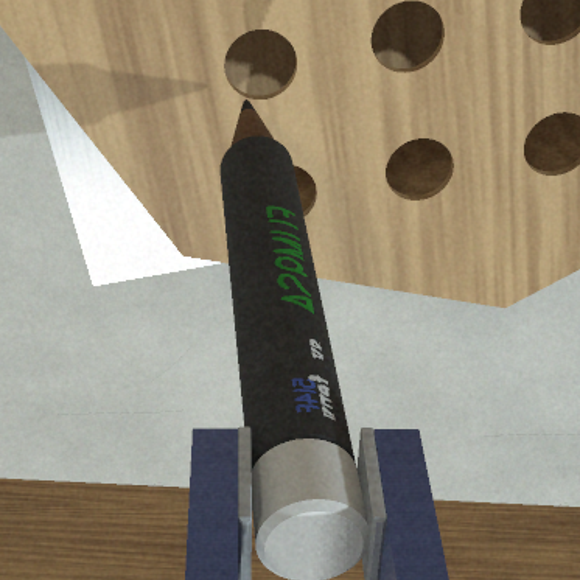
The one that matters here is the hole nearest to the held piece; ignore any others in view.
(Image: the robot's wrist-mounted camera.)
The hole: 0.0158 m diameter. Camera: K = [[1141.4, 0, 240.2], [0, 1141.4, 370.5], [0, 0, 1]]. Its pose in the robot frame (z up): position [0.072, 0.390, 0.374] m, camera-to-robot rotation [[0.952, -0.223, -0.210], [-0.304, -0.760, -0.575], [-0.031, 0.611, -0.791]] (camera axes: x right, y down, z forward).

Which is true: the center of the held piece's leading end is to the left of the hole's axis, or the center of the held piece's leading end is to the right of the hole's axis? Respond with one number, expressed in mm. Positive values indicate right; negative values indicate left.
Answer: -4.3

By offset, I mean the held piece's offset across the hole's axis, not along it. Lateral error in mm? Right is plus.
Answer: -4.3 mm

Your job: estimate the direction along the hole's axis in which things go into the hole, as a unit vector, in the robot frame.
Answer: [-0.09, 0.01, -1.00]

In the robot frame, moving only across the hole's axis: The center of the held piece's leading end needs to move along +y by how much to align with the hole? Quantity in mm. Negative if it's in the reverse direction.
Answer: +2.7

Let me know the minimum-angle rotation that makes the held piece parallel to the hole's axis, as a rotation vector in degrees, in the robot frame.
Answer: [0, 0, 0]

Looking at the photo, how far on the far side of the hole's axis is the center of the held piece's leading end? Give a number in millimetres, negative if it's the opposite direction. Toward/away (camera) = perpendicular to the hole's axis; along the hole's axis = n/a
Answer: +3.3

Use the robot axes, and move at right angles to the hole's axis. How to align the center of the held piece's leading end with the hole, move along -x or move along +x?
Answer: +x

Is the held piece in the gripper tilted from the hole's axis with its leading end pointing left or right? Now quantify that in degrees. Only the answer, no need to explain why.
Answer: 0 degrees
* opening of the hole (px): (260, 65)
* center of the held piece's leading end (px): (246, 102)
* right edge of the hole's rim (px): (296, 58)
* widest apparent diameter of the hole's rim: 74 px
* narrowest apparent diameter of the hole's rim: 70 px
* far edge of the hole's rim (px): (266, 99)
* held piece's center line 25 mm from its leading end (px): (254, 156)
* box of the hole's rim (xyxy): [224, 29, 297, 99]
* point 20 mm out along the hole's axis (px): (267, 103)
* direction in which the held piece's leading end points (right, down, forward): [-0.06, -0.60, 0.80]
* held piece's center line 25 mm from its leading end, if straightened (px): (254, 156)
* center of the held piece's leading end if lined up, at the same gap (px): (264, 84)
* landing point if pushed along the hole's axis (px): (243, 83)
